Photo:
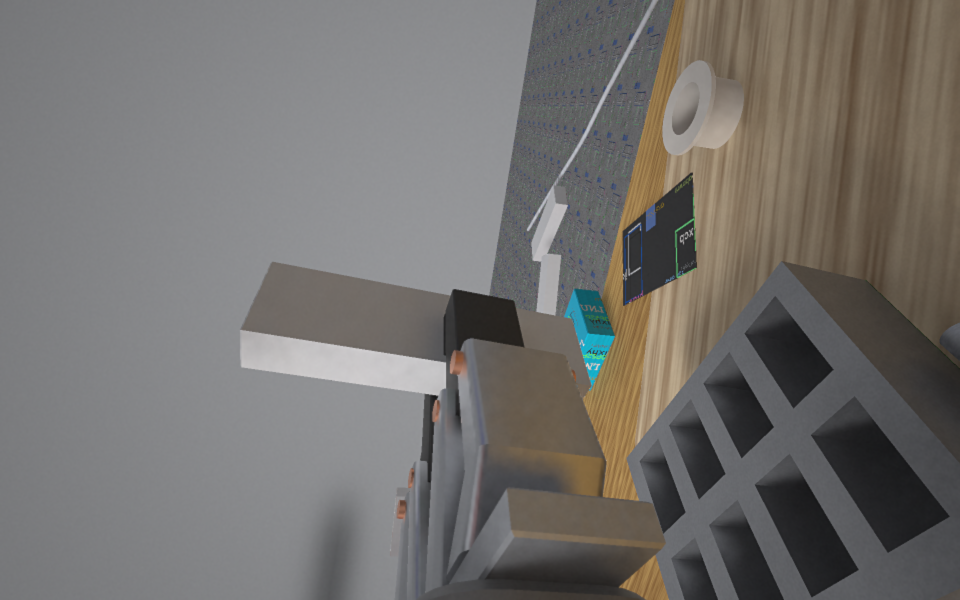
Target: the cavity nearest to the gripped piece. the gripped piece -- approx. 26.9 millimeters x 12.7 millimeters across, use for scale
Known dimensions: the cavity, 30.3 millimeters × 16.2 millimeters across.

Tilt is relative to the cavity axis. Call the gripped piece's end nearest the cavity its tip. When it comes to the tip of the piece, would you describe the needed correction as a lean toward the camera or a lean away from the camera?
Toward
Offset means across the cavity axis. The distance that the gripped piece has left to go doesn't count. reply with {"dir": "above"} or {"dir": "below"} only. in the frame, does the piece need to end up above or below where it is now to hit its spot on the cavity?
{"dir": "below"}
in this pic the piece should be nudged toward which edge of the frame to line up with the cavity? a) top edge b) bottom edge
b
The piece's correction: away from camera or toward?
Away from the camera.
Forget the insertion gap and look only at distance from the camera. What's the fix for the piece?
Move it away from the camera.
